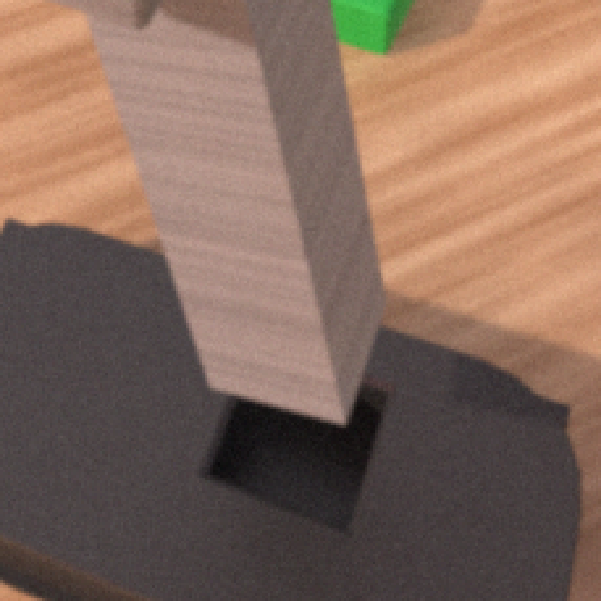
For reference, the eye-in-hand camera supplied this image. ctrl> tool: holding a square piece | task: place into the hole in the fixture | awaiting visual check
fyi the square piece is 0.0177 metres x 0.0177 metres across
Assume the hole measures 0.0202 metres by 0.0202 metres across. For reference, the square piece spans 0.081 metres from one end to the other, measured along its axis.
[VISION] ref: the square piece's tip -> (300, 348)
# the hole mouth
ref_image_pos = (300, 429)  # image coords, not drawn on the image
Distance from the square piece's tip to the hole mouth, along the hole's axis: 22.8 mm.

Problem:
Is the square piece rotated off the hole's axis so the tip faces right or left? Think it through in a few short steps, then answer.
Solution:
Tip at (300, 348)
50 mm back along its center line: (226, 58)
If it were straight, that would be at (305, 91)
The difference has a component of 81.4 px left
At about 9.8 px/mm, that's 81.4 / 9.8 = 8.3 mm
Its tail end leans asin(8.3 / 50) = 10° that way, so its tip points right
So: Right
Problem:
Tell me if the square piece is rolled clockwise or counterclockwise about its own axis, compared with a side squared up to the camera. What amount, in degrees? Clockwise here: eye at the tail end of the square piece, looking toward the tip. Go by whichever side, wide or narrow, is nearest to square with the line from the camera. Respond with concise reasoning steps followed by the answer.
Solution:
Across its tip, its midline runs from (242, 333) to (361, 363)
Square to the camera, that would run from (239, 363) to (362, 332)
So it's rolled about 32° clockwise
So: 32 deg clockwise
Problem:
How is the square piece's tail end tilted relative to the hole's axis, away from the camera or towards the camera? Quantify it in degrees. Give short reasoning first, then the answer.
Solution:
Tip at (300, 348)
50 mm back along its center line: (226, 58)
If it were straight, that would be at (305, 91)
The difference has a component of 36.0 px away from the camera
At about 7.47 px/mm, that's 36.0 / 7.47 = 4.8 mm
Its tail end leans asin(4.8 / 50) = 6° that way, so its tip points towards the camera
So: 6 deg away
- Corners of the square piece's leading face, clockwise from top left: (264, 283), (379, 309), (342, 421), (219, 387)
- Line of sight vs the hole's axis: 26 deg
